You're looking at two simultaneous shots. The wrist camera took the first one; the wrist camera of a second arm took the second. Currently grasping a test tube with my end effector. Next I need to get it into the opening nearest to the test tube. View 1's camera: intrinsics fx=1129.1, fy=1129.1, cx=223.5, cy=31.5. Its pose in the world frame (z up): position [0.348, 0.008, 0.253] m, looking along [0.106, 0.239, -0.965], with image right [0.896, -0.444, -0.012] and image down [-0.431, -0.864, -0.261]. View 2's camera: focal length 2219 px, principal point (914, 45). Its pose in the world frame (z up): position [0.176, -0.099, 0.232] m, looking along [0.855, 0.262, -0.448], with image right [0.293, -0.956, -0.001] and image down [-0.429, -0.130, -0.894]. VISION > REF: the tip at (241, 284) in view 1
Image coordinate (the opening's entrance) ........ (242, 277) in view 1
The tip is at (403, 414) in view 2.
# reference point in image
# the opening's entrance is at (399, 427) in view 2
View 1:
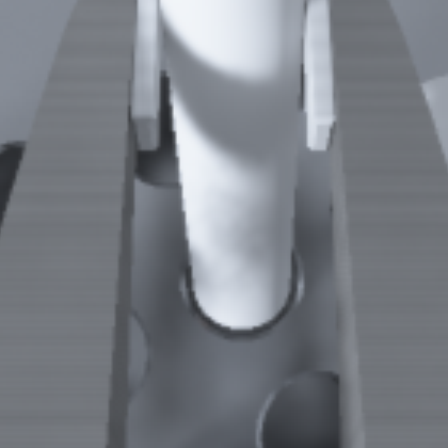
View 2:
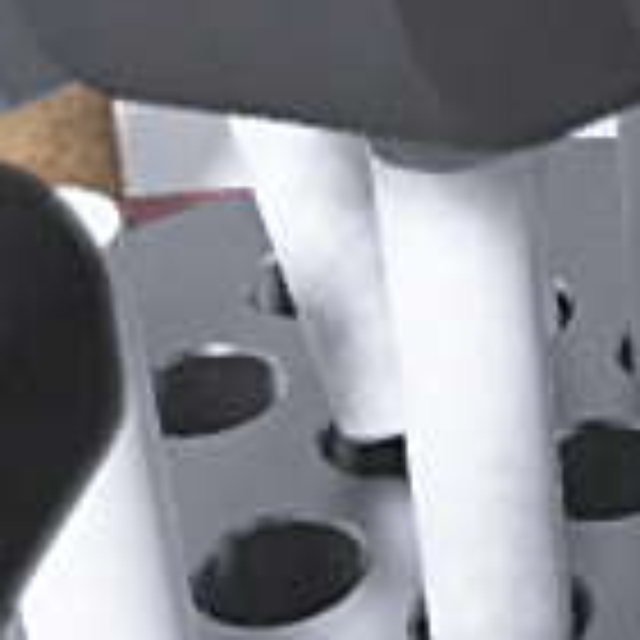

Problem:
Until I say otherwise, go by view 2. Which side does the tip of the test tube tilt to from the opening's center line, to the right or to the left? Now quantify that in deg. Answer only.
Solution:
Right, 11 degrees
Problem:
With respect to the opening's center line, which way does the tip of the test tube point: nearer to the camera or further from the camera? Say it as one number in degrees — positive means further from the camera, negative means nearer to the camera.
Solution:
-18
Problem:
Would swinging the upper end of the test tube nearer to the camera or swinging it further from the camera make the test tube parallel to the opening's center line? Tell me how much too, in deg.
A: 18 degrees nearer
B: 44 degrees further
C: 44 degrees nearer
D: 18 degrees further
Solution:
A
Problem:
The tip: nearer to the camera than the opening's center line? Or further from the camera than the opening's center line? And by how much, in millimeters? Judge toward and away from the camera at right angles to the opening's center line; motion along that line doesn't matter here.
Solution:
Nearer, 1.1 mm
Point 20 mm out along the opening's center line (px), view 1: (242, 269)
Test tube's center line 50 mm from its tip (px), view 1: (235, 98)
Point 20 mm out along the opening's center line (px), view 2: (380, 275)
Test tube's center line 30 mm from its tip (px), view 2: (315, 162)
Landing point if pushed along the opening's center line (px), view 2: (405, 432)
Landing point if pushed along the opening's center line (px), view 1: (241, 285)
